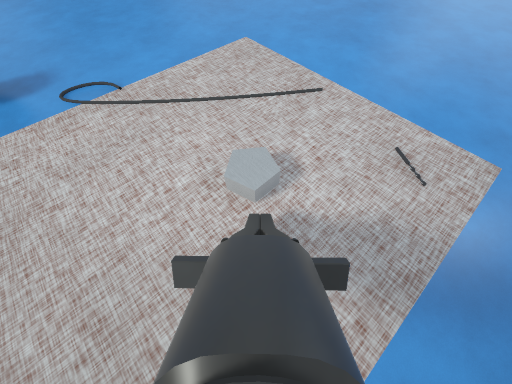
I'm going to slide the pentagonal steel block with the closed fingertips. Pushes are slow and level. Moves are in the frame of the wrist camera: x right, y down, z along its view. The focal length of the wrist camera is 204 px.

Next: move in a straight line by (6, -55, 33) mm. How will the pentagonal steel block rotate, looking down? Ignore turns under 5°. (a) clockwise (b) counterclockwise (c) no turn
b

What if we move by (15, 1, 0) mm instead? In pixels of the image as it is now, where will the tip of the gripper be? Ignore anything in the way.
(278, 227)

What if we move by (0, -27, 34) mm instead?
(259, 192)
